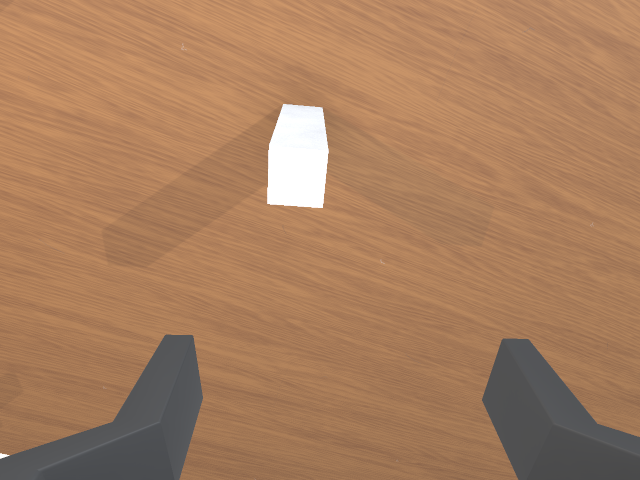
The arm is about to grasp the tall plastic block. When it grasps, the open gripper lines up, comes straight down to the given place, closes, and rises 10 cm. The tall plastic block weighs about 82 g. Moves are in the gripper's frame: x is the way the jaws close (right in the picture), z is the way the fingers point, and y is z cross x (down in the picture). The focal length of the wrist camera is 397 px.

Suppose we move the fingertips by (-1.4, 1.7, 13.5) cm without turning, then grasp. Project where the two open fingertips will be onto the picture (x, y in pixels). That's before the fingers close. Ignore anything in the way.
(236, 203) and (361, 205)

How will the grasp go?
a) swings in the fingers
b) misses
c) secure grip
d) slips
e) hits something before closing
c
